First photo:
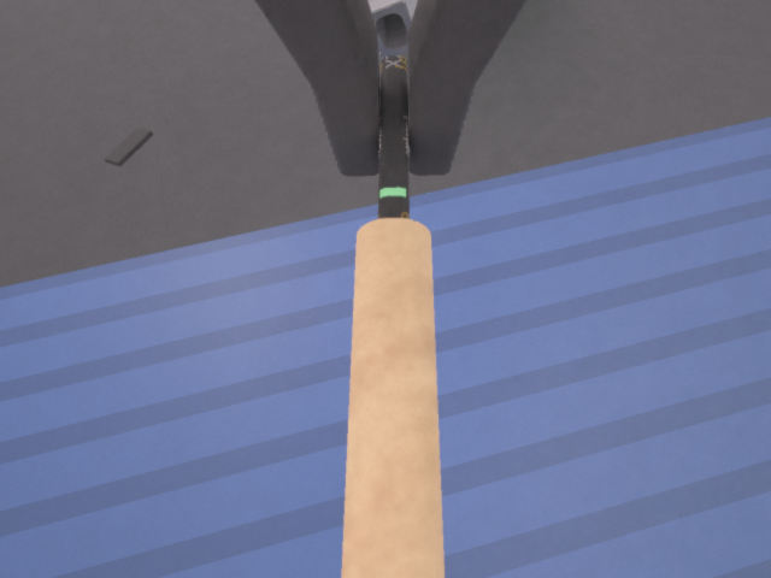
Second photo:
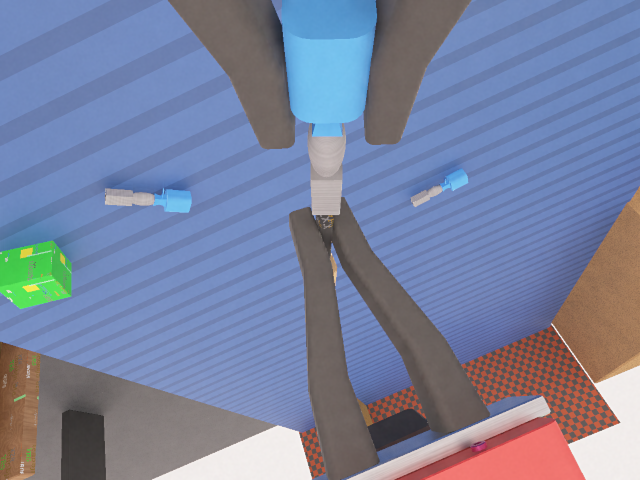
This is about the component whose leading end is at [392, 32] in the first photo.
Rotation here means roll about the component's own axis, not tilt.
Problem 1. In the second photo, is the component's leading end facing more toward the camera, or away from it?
Away
